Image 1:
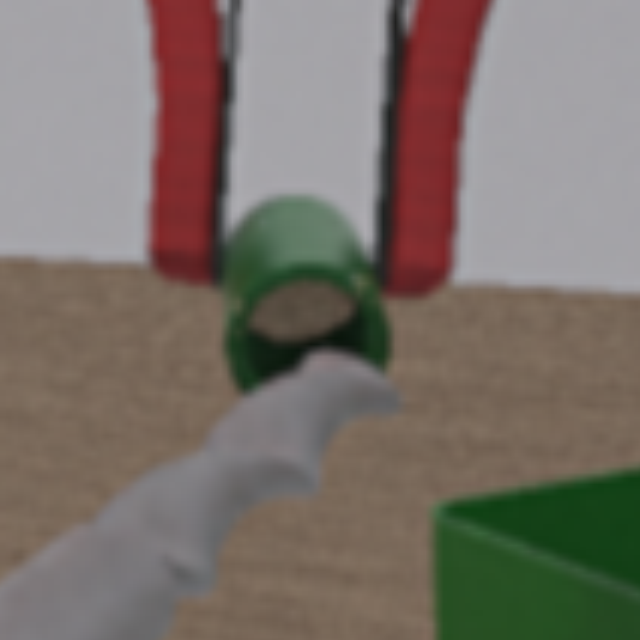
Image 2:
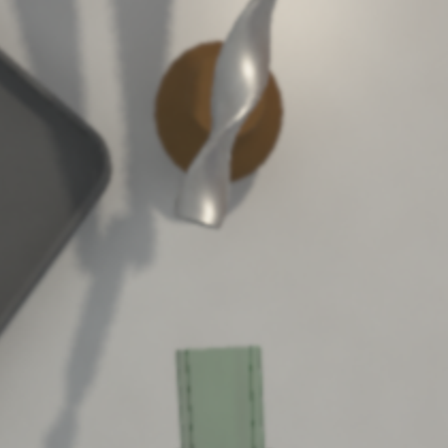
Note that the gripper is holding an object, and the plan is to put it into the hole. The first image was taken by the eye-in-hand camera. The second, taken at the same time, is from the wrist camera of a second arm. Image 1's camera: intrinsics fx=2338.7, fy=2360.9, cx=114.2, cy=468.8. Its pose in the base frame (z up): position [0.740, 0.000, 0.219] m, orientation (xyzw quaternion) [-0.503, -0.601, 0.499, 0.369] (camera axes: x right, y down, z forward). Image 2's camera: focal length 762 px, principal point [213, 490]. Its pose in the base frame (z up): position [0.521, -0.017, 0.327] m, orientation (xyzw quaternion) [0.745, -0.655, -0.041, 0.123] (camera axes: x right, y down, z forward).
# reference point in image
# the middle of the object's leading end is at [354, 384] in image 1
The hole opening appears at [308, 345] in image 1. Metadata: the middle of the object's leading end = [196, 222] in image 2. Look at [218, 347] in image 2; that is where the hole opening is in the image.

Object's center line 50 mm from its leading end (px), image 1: [144, 561]
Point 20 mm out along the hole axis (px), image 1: [317, 398]
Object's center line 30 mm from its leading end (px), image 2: [246, 57]
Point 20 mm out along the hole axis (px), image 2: [213, 240]
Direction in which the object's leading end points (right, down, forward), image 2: [-0.31, 0.94, 0.15]
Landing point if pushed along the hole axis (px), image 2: [202, 348]
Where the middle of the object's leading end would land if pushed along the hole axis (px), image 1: [339, 324]
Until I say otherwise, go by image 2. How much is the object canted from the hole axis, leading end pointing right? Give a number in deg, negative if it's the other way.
-21
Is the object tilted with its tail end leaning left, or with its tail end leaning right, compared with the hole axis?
Right
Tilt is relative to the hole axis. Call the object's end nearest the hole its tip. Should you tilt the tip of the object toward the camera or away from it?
away
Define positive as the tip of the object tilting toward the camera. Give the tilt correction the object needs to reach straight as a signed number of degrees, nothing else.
-2
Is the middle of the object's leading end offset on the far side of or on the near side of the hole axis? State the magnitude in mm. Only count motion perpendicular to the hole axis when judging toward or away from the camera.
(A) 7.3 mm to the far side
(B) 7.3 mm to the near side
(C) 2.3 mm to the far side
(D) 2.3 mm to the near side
D
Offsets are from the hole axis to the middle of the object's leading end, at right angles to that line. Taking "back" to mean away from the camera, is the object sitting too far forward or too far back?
too far forward
